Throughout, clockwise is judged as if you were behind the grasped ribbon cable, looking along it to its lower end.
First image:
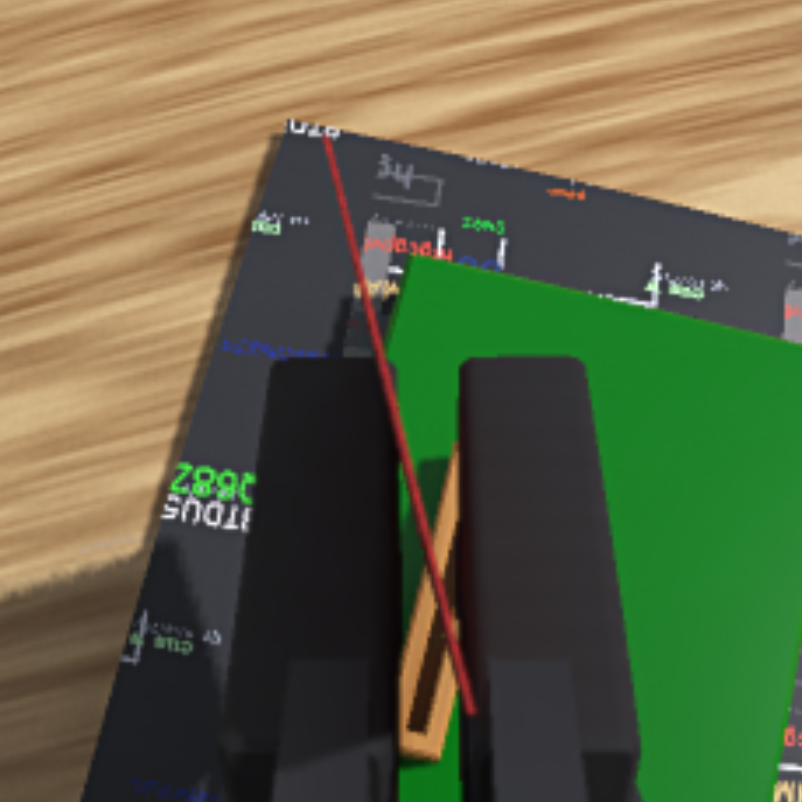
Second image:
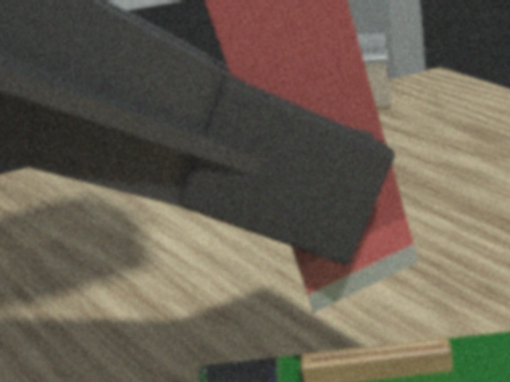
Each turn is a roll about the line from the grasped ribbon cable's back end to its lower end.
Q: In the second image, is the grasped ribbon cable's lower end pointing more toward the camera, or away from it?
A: away
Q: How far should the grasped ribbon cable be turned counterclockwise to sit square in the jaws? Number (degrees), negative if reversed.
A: -14
